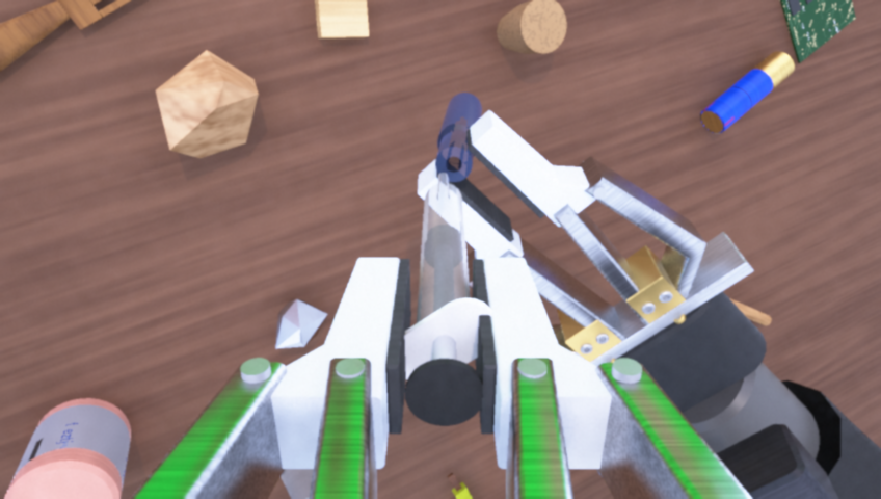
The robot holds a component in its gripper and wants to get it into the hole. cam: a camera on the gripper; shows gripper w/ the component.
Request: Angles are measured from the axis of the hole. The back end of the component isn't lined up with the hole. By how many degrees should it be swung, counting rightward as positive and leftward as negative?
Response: -4.7°
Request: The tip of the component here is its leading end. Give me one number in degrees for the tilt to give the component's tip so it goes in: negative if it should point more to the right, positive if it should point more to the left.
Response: -4.7°
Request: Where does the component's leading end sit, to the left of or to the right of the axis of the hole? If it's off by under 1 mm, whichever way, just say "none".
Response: left
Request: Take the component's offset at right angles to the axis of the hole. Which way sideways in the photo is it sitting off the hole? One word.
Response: left
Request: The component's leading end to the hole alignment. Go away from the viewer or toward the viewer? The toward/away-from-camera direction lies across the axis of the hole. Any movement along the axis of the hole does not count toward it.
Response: toward
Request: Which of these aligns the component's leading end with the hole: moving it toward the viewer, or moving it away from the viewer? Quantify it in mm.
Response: 4.4 mm toward
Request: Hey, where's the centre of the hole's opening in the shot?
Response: (453, 164)
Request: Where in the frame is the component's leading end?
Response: (443, 176)
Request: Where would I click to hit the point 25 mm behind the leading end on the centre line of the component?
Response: (443, 205)
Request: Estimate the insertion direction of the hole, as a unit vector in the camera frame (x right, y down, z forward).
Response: [0.08, -0.44, 0.89]
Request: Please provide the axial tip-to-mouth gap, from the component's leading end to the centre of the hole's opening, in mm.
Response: 2.0
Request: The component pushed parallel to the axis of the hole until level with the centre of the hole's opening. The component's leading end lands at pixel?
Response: (443, 174)
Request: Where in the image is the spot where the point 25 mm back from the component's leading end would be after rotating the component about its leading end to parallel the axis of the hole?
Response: (436, 204)
